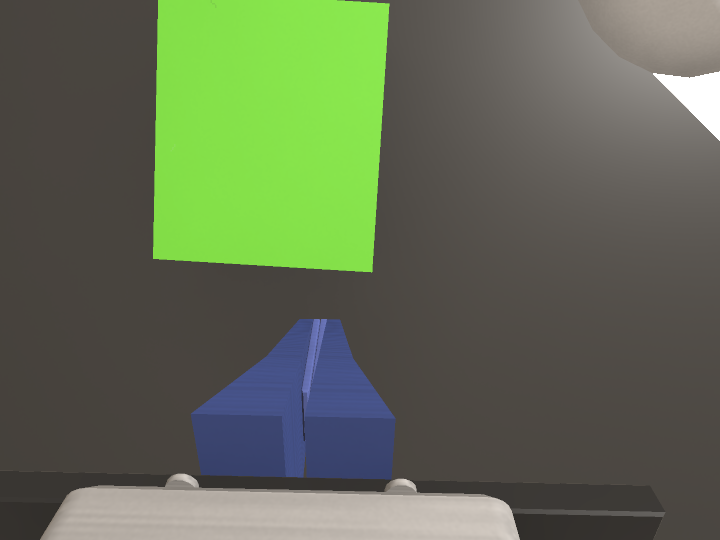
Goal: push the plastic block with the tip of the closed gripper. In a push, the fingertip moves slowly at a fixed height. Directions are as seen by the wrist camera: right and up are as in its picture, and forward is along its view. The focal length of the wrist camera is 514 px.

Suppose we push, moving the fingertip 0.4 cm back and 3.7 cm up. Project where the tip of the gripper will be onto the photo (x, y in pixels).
(319, 198)

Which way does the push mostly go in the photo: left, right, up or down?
up

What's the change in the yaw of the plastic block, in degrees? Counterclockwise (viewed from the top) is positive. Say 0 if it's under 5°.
9

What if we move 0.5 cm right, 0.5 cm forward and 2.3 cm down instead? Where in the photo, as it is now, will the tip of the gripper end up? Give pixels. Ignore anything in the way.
(340, 422)

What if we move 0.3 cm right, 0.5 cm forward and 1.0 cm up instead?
(333, 302)

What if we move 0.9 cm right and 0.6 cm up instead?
(356, 319)
